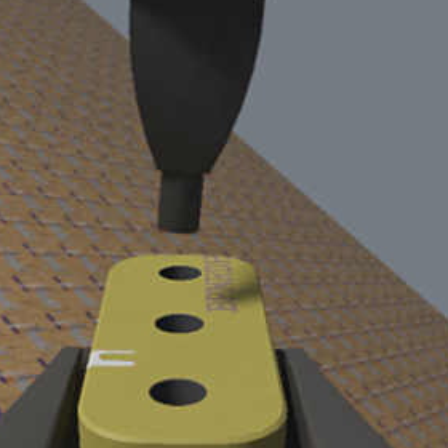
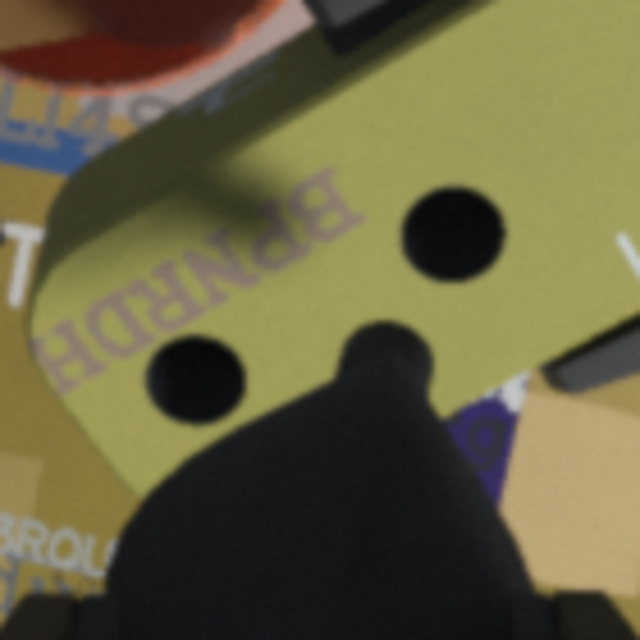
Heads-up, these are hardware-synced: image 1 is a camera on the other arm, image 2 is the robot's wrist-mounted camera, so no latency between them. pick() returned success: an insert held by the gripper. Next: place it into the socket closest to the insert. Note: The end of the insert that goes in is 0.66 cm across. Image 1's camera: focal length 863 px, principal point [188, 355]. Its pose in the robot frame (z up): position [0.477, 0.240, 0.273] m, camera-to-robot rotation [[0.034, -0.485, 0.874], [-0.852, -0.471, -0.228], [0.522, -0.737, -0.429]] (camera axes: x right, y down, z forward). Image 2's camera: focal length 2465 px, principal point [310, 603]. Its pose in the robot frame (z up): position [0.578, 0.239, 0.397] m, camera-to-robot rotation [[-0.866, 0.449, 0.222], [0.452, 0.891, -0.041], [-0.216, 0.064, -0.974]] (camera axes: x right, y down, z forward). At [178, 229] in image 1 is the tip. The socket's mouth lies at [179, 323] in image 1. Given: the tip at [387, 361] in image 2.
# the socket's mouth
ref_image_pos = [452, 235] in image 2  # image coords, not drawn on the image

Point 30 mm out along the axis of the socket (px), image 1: [180, 127]
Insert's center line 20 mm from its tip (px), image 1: [188, 95]
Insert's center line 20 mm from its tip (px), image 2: [351, 505]
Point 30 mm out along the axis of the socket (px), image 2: [476, 433]
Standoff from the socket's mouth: 13.2 mm
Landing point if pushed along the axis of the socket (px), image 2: [382, 279]
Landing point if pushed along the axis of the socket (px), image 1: [177, 308]

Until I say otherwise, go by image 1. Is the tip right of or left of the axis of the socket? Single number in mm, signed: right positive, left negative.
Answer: -0.3

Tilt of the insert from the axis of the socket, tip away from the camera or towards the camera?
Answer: Towards

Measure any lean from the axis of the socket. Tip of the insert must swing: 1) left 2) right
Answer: 2

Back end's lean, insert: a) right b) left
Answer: a

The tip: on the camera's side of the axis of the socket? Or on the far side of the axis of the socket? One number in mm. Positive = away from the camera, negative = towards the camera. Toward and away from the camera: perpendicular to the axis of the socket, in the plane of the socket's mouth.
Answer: 6.2

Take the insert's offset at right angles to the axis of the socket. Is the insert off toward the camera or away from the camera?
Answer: away from the camera

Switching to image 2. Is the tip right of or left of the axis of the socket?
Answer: Left

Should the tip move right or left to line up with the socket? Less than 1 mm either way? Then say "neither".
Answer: Right

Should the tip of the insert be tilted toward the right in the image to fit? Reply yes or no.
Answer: no

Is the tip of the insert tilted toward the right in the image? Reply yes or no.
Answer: yes
